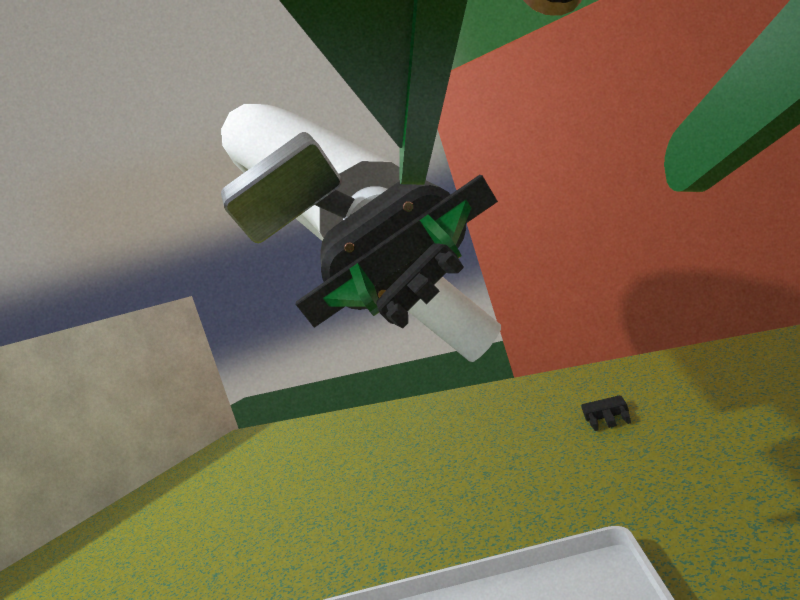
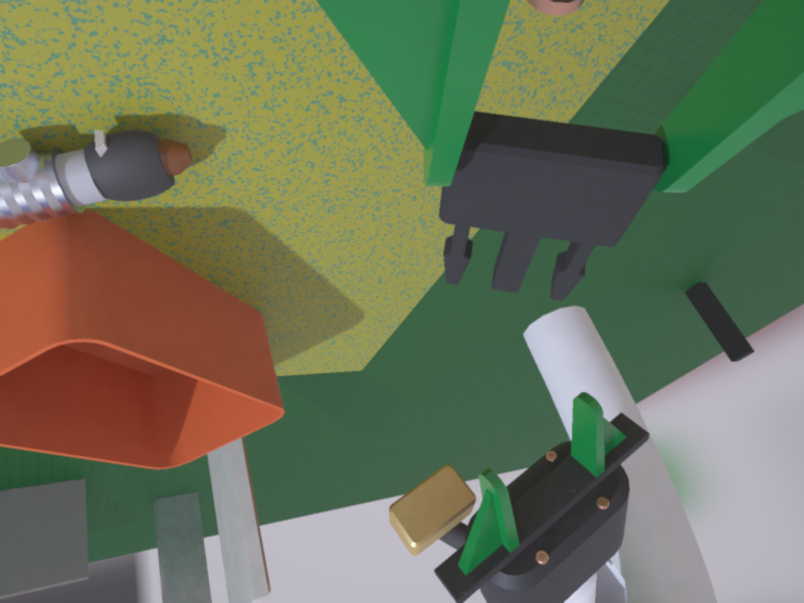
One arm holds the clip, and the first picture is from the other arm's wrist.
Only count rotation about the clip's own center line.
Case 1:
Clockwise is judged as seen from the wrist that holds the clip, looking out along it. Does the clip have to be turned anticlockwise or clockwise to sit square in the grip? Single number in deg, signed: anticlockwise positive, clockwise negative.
+10

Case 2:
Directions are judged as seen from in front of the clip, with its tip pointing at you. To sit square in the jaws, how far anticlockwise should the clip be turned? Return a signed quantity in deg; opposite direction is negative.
-10
